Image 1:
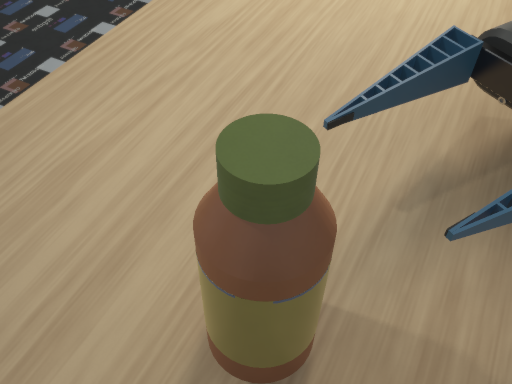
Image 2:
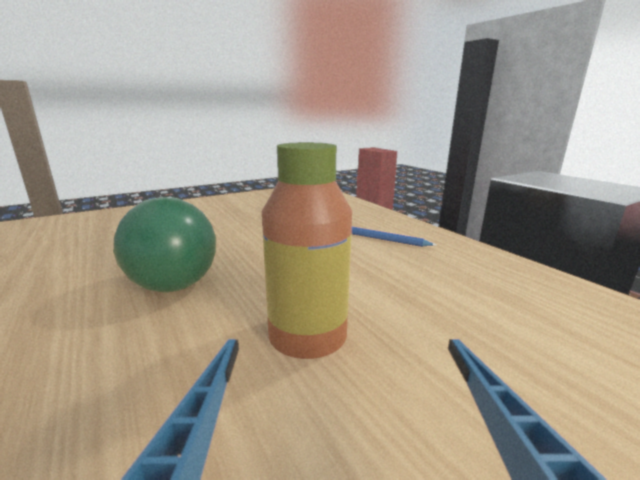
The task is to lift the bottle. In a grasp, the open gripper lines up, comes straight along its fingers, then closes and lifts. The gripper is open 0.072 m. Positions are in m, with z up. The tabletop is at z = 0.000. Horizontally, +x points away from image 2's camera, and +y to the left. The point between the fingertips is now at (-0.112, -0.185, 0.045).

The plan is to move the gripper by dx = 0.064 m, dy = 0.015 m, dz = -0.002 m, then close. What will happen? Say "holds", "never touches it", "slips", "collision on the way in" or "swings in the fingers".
holds

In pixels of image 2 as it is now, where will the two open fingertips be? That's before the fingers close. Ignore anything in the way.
(236, 266) and (375, 266)

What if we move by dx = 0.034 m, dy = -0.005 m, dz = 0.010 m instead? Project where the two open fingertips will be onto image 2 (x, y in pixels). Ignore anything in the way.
(267, 274) and (436, 274)

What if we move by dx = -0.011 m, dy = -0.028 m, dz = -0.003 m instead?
(321, 374) and (545, 374)

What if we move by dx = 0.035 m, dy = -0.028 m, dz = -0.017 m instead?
(320, 325) and (477, 325)

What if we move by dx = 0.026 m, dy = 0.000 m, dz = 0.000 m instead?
(252, 303) and (426, 303)
